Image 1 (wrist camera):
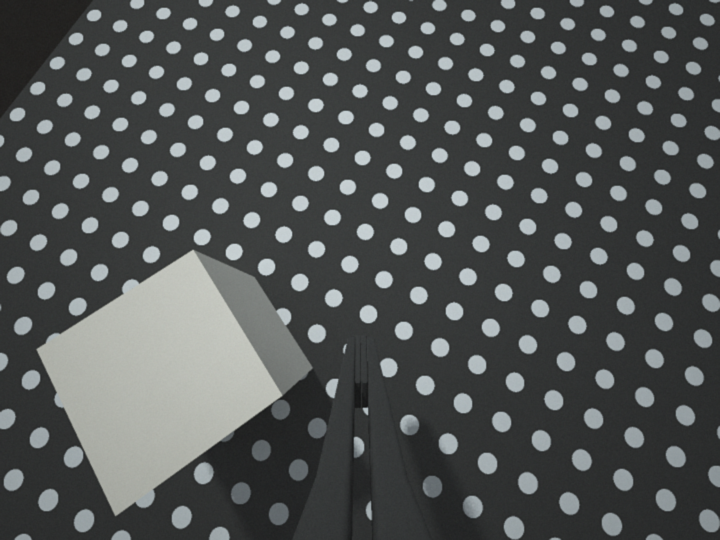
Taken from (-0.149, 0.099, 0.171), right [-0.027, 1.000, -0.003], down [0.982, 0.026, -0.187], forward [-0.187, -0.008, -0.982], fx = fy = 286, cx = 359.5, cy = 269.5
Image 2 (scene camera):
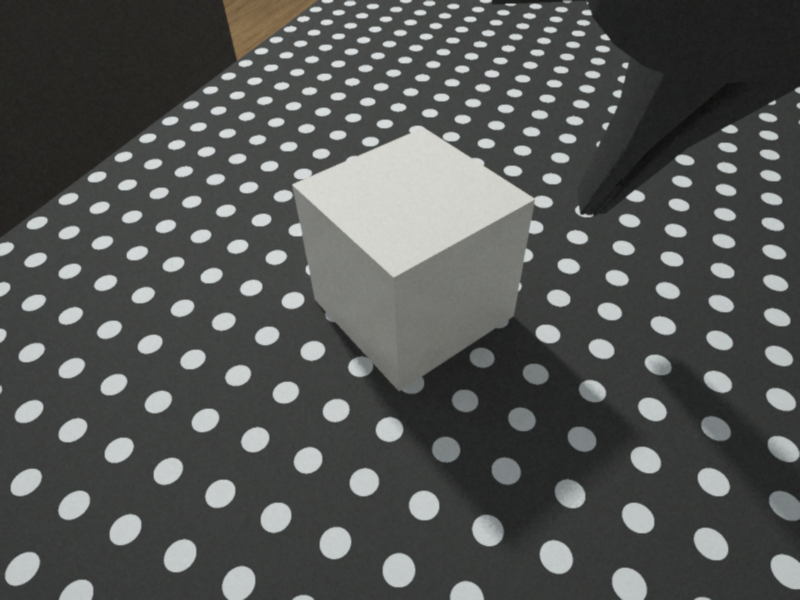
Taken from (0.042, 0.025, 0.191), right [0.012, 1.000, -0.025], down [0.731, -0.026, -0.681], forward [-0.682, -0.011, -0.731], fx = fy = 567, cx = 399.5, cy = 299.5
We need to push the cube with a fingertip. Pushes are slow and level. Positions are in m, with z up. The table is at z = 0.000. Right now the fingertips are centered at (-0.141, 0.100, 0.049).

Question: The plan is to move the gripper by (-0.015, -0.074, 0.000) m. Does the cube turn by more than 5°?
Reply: Yes
